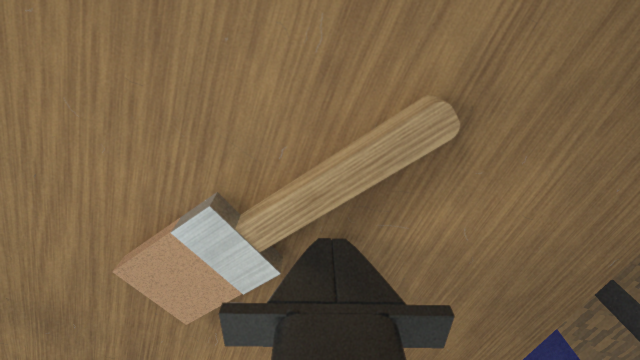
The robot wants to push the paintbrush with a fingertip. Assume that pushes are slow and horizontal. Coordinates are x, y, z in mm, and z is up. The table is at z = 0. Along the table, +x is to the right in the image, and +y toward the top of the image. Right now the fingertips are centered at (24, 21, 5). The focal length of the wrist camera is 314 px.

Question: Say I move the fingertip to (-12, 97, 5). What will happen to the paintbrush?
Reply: It slides, and turns counterclockwise by about 40° (seen from above).

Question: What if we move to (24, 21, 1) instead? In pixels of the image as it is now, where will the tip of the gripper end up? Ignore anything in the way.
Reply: (331, 243)
